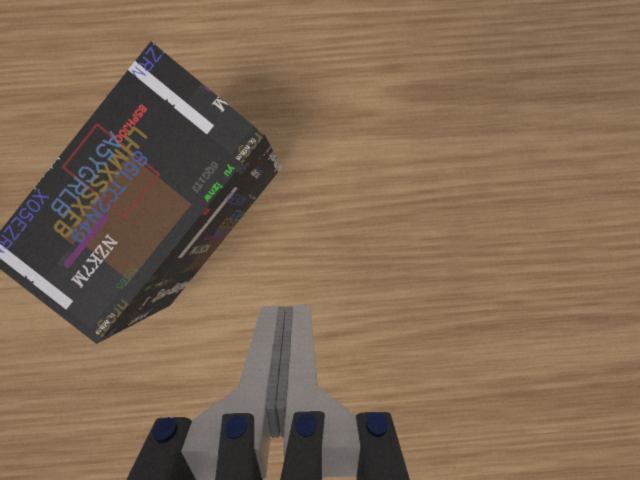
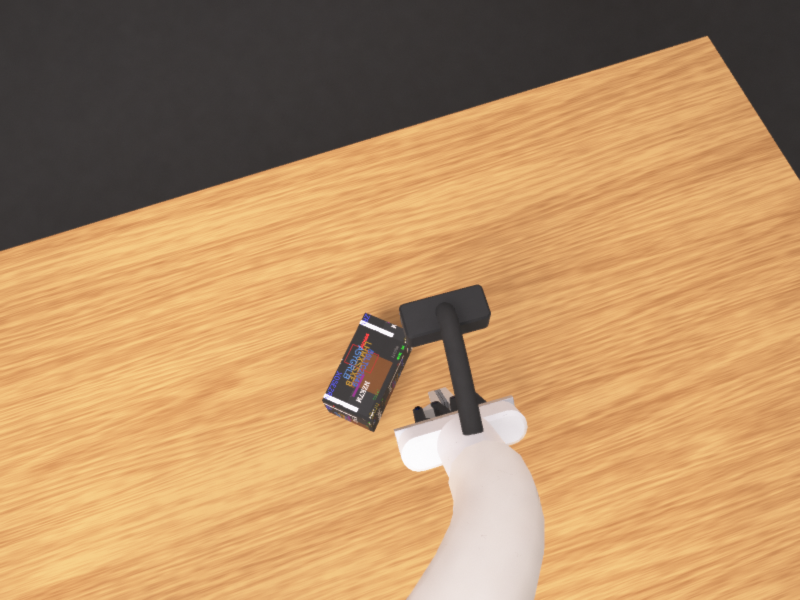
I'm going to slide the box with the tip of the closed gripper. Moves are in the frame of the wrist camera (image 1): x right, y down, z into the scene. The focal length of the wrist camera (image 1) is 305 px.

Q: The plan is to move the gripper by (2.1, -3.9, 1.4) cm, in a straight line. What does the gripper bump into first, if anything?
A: Nothing

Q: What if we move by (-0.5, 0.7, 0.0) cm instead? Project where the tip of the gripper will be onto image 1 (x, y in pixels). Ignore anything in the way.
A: (272, 340)

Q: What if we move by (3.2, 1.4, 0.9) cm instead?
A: (376, 353)

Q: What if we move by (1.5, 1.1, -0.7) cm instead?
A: (333, 362)

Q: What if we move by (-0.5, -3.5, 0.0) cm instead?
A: (271, 218)

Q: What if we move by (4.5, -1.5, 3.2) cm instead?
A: (396, 268)

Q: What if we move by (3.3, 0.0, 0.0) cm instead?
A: (385, 321)

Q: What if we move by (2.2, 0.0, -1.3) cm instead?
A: (357, 332)

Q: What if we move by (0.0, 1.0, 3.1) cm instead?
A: (294, 326)
